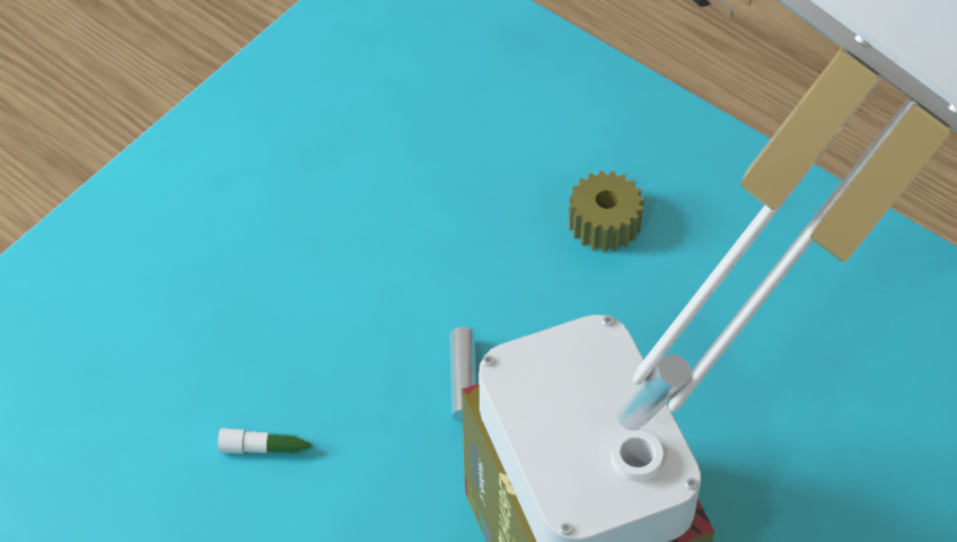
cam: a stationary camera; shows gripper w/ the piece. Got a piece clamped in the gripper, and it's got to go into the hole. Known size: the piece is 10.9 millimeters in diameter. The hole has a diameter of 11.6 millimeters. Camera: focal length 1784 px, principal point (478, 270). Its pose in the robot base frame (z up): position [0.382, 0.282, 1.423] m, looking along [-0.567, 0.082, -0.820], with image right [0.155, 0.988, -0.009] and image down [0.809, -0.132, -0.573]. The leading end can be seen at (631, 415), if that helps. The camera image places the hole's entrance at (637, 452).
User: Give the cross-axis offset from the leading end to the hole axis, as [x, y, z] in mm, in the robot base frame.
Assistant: [-0.2, 3.8, 0.0]
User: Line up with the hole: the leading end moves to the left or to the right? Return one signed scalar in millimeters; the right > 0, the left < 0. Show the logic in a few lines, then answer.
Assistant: Leading end at (631, 415), hole at (637, 452)
Gap along the axis ≈ 26.4 mm
Pushed straight in, it lands at (626, 454)
Its miss has a component of 10.3 px to the left
Scale that way ≈ 2.91 px/mm
Offset = 10.3 / 2.91 = 3.5 mm
So: 3.5
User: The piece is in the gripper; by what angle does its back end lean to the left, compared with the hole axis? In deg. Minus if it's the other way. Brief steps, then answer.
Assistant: Leading end at (631, 415)
30 mm back along its center line: (662, 382)
If it were straight, that would be at (637, 367)
The difference has a component of 27.2 px to the right
At about 3.15 px/mm, that's 27.2 / 3.15 = 8.6 mm
Its back end leans asin(8.6 / 30) = 17° that way, so its leading end points to the left
So: -17
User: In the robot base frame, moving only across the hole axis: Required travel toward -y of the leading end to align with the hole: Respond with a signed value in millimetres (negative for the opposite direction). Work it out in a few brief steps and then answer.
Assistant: Move to the right ≈ 3.5 mm, along [0.31, 0.95, 0.00]
Move further from the camera ≈ 1.4 mm, along [-0.95, 0.31, 0.00]
y: 3.5 × 0.95 + 1.4 × 0.31 = 3.8 mm
So: -3.8
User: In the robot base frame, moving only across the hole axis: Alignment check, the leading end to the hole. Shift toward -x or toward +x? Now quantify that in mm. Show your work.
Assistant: Move to the right ≈ 3.5 mm, along [0.31, 0.95, 0.00]
Move further from the camera ≈ 1.4 mm, along [-0.95, 0.31, 0.00]
x: 3.5 × 0.31 + 1.4 × -0.95 = -0.2 mm
So: 0.2 mm -x
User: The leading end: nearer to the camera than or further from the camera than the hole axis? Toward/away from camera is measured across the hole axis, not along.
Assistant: nearer
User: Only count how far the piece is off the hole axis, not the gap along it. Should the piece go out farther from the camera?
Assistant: Yes
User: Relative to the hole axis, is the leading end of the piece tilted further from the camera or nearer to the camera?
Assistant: further
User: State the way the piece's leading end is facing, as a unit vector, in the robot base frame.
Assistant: [-0.20, -0.24, -0.95]
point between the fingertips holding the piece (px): (655, 391)
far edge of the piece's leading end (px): (634, 400)
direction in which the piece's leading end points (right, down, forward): [-0.26, 0.42, 0.87]
